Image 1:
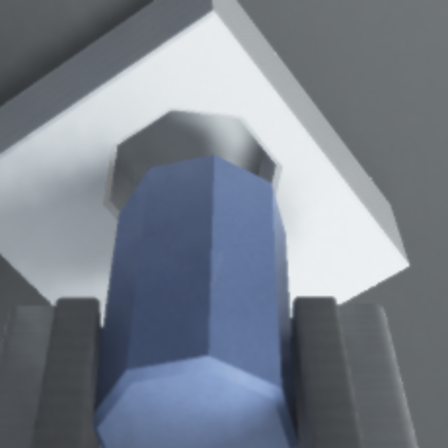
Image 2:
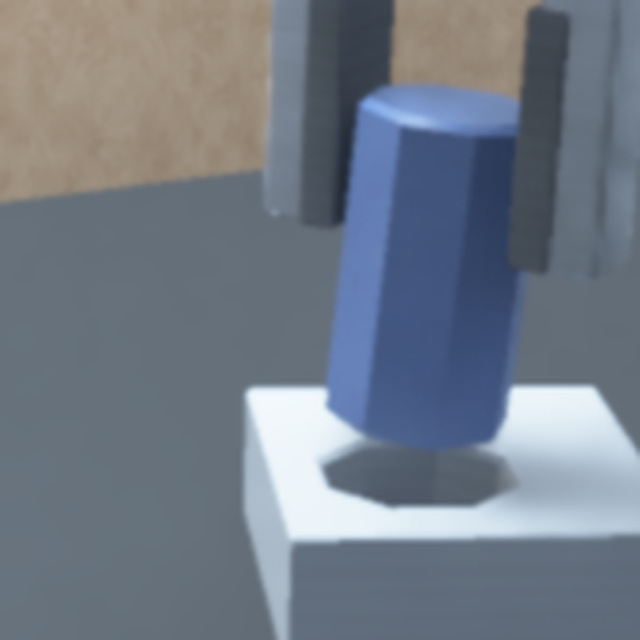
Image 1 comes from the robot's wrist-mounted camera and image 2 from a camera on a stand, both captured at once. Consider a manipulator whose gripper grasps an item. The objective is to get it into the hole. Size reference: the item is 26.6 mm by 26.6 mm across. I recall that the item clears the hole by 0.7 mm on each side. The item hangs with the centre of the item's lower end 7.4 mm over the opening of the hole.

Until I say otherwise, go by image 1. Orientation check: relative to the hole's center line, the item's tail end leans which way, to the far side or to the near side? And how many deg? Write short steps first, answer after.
If it were straight, the item would be seen about 35° from end-on
It's seen about 37° from end-on
Its tail end leans 37 - 35 = 2° to the far side, so its leading end points to the near side
=> 2° to the far side
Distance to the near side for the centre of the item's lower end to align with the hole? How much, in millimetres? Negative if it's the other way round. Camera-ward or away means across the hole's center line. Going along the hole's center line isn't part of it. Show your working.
Image 1: leading end at (203, 220), hole at (192, 185)
Image 2: leading end at (415, 420), hole at (416, 471)
Let g be the gap along the axis, d the offset away from image 1's camera, and s the offset to the right in image 1
s ≈ 1.5 mm
In image 1 it looks 5.9 mm out along the axis: 0.54 g + 0.84 d - 0.01 s = 5.9
In image 2 it looks 7.9 mm out along the axis: 0.93 g + 0.33 d + 0.14 s = 7.9
Solving: g = 7.5 mm, d = 2.2 mm
=> 2.2
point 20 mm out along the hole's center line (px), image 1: (195, 253)
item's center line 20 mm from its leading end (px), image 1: (199, 296)
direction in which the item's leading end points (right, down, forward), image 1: [0.03, -0.58, 0.81]
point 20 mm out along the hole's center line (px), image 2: (422, 347)
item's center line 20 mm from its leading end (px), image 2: (431, 295)
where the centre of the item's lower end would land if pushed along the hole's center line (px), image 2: (412, 465)
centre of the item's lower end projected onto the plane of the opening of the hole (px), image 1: (201, 196)
